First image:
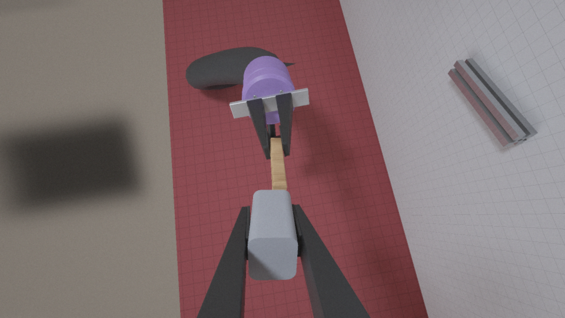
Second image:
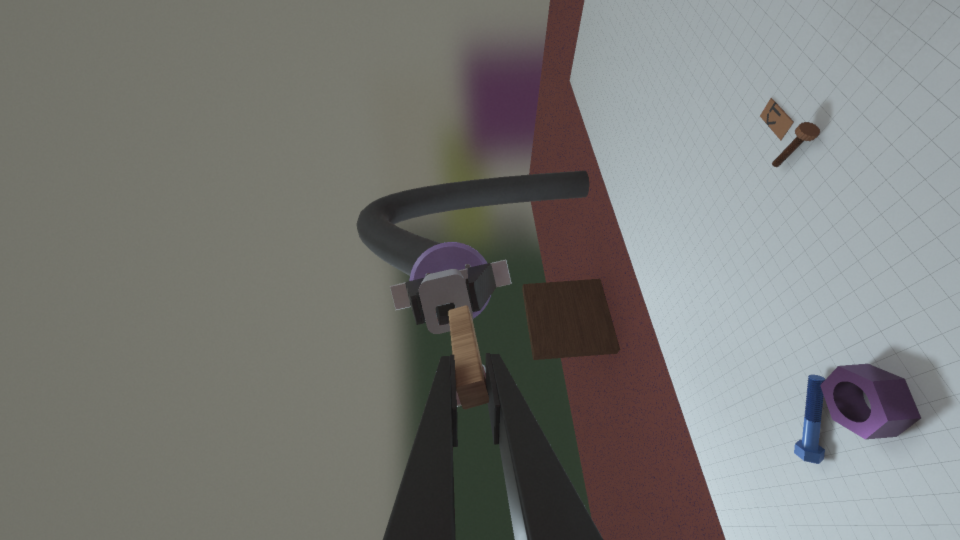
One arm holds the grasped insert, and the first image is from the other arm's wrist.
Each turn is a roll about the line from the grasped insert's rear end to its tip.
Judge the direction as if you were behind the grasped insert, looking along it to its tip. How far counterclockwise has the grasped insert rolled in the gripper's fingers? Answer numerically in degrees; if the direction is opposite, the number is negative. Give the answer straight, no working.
15
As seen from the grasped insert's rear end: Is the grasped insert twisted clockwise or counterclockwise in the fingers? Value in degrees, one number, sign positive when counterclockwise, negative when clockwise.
15
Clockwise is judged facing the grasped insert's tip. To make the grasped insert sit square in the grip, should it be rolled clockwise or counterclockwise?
Counterclockwise
